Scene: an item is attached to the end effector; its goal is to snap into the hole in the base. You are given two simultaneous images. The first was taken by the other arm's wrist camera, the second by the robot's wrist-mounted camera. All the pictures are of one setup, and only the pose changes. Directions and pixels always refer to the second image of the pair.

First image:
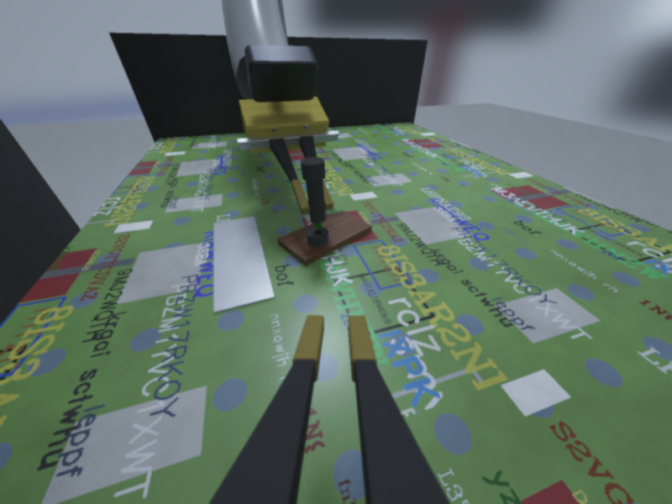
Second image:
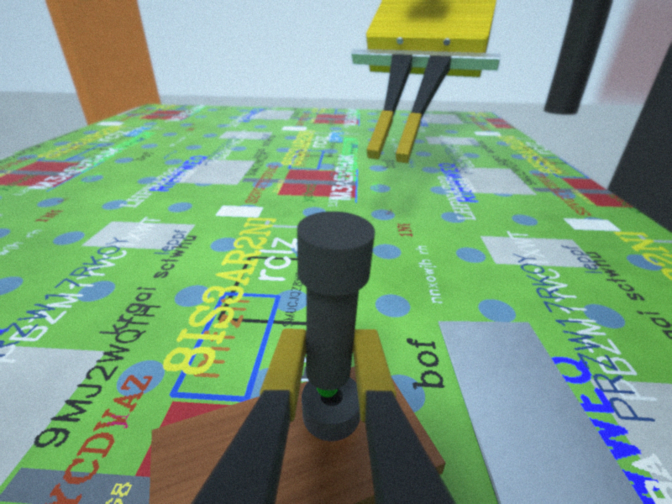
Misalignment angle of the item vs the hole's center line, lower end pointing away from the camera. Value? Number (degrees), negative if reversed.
0

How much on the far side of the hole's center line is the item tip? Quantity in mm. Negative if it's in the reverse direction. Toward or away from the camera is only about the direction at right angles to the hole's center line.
-0.6

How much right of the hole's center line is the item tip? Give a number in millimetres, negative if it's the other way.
-1.6
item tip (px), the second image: (327, 388)
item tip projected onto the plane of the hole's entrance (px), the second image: (327, 397)

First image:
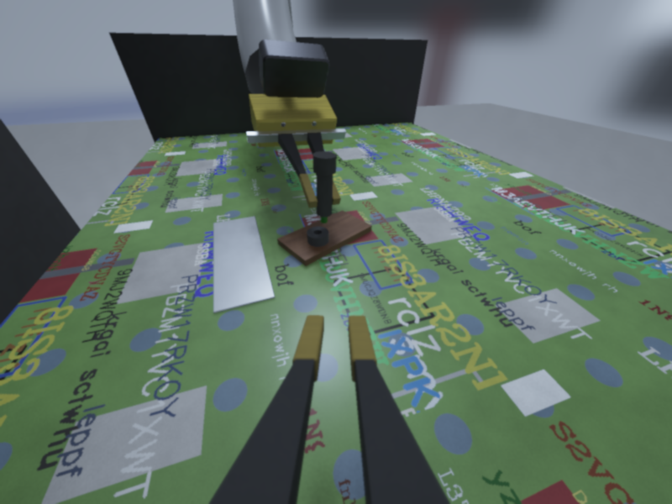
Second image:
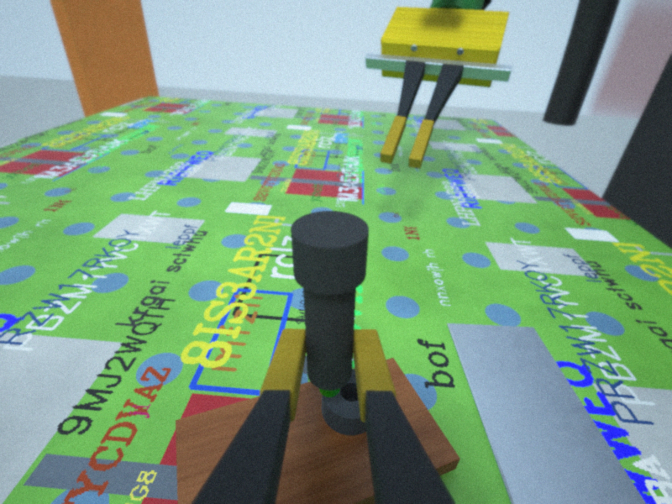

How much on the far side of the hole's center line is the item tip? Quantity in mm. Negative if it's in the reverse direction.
-5.5

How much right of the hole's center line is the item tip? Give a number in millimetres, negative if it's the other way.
-8.0
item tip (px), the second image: (329, 388)
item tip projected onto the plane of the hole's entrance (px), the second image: (328, 402)
